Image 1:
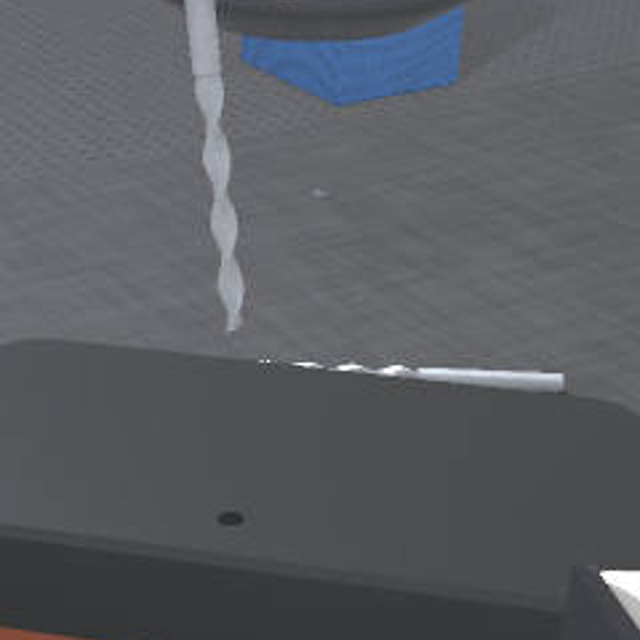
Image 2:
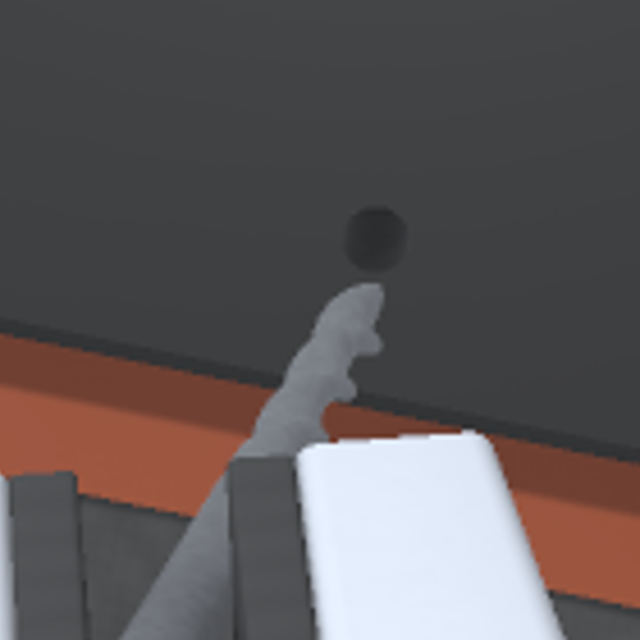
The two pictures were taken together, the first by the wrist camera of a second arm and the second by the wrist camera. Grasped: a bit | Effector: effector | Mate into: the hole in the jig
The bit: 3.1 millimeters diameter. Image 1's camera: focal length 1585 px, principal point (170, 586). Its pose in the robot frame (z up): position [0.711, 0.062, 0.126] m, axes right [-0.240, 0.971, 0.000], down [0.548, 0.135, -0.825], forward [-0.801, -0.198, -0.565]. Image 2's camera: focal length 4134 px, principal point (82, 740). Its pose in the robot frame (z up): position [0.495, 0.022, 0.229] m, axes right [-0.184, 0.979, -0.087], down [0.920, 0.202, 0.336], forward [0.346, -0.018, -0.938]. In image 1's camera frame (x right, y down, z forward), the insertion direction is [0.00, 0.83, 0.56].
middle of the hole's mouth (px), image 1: (230, 518)
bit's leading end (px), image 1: (234, 325)
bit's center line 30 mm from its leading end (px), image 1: (207, 75)
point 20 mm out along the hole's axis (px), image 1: (234, 377)
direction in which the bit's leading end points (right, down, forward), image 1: [0.12, 0.82, 0.57]
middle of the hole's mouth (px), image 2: (375, 239)
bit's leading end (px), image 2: (362, 311)
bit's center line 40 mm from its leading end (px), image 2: (205, 580)
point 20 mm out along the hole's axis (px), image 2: (367, 334)
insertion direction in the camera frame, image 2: [0.09, -0.34, 0.94]
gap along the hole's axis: 25.7 mm
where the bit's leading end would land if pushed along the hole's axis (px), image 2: (374, 192)
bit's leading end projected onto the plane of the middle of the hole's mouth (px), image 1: (230, 508)

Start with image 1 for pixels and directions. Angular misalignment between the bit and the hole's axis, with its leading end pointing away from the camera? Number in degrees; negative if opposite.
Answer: 1

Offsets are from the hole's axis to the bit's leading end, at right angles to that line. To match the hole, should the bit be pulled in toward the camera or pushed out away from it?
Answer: Pulled in

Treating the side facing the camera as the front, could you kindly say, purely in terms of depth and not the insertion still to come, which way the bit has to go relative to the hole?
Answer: Toward the front

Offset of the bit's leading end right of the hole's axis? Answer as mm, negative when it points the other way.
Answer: -0.1

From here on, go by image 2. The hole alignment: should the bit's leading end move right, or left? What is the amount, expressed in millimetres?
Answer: right, 0.1 mm

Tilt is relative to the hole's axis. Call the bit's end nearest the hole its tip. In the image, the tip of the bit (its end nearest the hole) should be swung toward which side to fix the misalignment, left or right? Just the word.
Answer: left
